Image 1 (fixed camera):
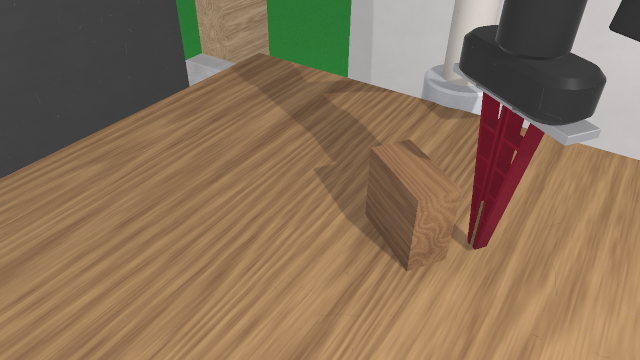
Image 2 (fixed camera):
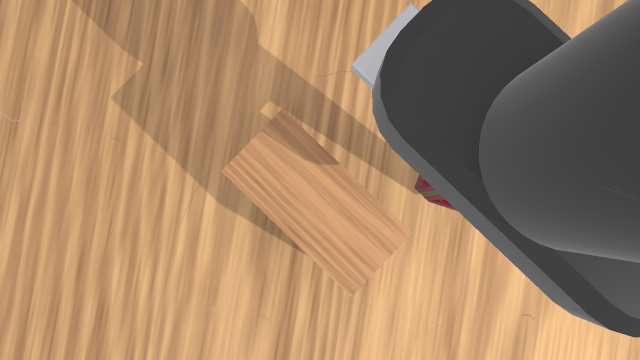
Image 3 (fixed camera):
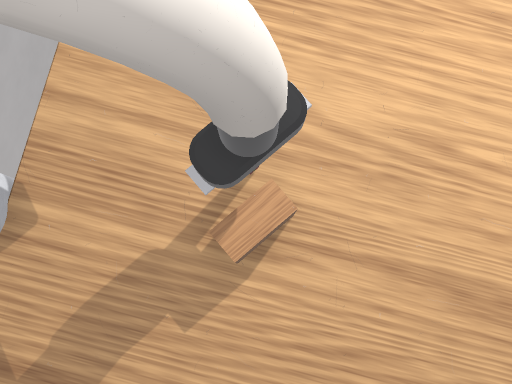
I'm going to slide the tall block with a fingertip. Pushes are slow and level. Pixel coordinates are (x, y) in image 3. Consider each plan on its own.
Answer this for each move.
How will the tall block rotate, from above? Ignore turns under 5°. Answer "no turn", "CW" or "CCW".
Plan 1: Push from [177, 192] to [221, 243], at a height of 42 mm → CCW
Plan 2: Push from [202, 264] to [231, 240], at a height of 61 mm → no turn
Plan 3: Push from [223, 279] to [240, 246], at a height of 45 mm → no turn
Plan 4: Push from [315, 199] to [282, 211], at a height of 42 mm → no turn
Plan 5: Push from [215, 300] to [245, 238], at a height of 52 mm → no turn
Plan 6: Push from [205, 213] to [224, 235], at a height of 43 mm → CCW
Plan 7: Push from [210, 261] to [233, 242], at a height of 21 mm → no turn
